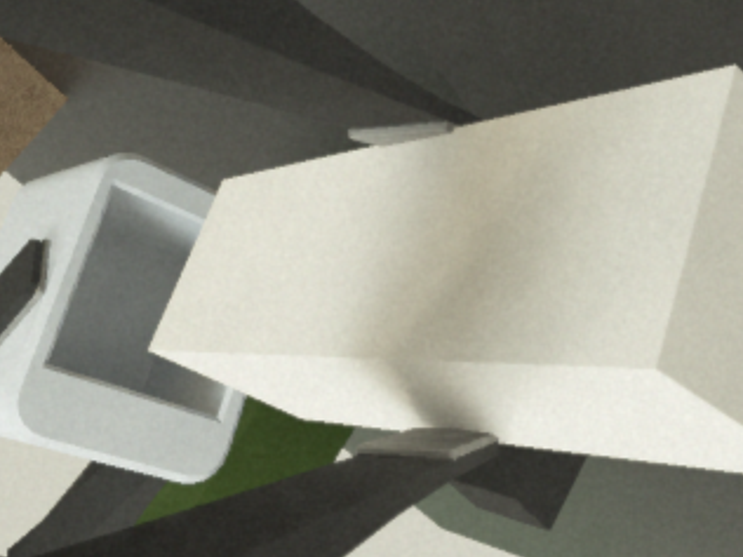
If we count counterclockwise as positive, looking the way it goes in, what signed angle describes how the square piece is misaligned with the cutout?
-5°
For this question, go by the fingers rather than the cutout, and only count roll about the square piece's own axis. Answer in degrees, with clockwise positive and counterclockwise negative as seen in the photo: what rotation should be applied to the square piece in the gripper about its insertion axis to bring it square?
-26°
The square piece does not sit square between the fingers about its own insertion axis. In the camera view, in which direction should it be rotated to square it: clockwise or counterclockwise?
Counterclockwise
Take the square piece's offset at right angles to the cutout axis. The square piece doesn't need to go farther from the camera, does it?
No, it doesn't.
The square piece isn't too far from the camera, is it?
Yes, it is.
